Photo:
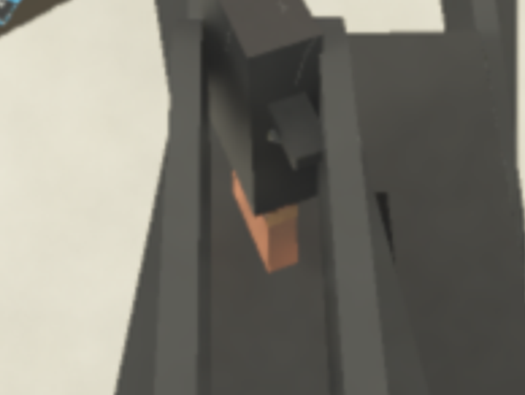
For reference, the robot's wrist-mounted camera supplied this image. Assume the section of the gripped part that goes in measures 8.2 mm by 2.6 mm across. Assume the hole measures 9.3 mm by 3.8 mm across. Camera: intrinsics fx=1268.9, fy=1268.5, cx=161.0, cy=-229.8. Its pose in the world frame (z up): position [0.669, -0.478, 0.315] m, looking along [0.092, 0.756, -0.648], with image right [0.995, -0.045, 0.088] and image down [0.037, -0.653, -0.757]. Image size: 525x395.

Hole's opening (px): [371, 241]
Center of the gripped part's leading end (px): [265, 229]
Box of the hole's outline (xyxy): [346, 192, 398, 292]
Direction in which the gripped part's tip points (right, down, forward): [0.07, 0.77, 0.63]
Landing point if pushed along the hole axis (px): [265, 245]
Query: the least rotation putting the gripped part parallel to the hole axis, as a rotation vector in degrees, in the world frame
[4, 0, 1]
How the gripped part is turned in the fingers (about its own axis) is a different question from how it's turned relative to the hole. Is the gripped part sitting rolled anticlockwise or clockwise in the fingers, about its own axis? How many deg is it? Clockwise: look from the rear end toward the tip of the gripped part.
Anticlockwise, 21°
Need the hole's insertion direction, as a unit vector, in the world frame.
[0.16, 0.04, -0.99]
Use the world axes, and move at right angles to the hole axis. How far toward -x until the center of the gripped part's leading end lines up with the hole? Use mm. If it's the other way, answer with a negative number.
-9.4
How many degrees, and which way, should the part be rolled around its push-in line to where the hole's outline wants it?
21° clockwise.
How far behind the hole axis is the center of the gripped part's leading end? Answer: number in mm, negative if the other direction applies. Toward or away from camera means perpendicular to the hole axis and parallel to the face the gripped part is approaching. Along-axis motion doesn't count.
-1.2
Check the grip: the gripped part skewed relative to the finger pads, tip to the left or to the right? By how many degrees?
0°
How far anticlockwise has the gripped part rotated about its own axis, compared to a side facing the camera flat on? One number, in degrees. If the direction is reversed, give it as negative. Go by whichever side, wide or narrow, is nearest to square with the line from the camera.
+20
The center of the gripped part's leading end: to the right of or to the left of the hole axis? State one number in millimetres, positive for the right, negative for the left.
-9.4
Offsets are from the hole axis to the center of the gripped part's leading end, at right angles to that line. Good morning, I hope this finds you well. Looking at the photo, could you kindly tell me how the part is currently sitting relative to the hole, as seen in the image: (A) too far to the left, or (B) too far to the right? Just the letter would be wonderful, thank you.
A
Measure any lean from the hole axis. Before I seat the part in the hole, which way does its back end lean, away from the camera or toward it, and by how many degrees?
Away from the camera, by 4 degrees.
